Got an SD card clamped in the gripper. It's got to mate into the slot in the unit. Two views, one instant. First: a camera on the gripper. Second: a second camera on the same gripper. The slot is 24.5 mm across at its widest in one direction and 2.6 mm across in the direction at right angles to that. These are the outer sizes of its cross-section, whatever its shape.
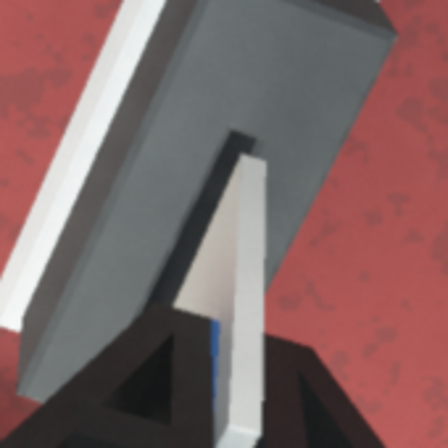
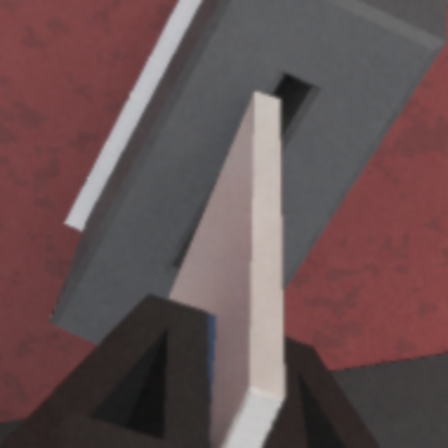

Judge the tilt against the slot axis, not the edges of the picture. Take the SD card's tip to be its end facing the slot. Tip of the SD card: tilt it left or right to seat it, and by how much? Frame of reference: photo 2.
Right by 6°
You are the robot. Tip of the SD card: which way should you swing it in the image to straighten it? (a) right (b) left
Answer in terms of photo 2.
a
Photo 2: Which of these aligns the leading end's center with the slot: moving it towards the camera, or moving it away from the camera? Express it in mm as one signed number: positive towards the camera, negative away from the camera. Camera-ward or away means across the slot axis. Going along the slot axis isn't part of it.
0.7
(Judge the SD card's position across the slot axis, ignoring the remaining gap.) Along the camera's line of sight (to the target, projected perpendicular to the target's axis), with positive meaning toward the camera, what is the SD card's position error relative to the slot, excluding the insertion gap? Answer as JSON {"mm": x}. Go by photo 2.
{"mm": -0.7}
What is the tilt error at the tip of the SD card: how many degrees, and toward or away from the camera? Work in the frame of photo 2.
8° away from the camera
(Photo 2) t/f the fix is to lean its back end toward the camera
false
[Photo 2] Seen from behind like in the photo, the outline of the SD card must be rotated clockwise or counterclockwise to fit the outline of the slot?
clockwise
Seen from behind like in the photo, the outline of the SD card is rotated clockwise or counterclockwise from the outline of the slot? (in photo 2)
counterclockwise
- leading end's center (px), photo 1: (205, 263)
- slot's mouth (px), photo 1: (189, 250)
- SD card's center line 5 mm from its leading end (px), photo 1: (202, 298)
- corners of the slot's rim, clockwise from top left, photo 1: (231, 131), (259, 141), (149, 358), (123, 350)
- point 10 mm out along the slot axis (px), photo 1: (198, 311)
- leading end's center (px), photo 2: (217, 212)
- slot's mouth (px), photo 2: (237, 184)
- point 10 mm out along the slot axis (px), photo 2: (217, 272)
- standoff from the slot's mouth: 3.0 mm
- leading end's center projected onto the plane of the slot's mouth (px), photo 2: (223, 187)
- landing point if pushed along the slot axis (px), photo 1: (202, 246)
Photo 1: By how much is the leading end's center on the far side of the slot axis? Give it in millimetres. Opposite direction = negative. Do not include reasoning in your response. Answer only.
-0.3
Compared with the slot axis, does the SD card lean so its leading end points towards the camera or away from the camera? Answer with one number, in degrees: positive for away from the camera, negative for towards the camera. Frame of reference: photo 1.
-6
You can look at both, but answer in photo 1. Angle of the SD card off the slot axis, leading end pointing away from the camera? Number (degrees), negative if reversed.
-6
